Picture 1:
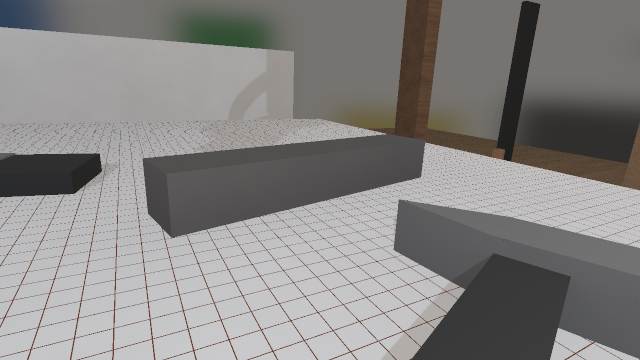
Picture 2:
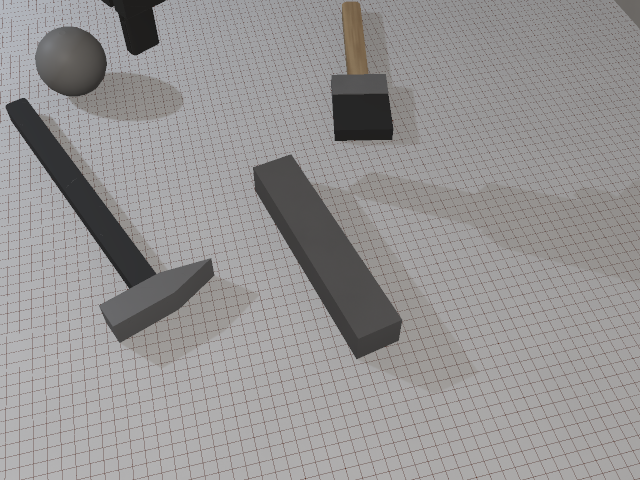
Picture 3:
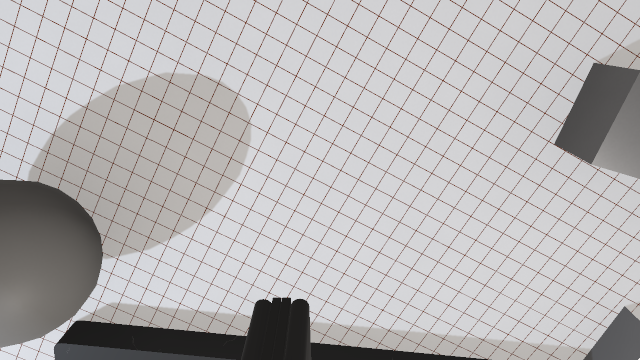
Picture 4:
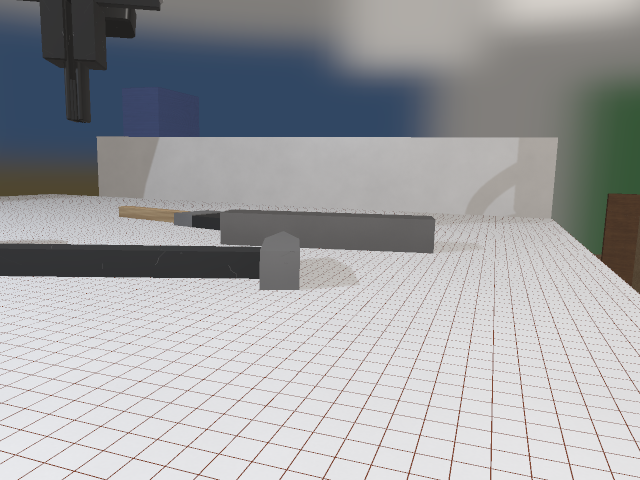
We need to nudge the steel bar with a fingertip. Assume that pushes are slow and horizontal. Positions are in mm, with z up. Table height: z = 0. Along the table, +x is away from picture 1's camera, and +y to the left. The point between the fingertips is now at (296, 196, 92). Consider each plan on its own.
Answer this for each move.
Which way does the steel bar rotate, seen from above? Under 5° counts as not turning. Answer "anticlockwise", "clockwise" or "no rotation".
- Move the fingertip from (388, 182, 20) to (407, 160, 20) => no rotation
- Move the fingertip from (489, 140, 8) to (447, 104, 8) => anticlockwise
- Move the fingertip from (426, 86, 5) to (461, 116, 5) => clockwise
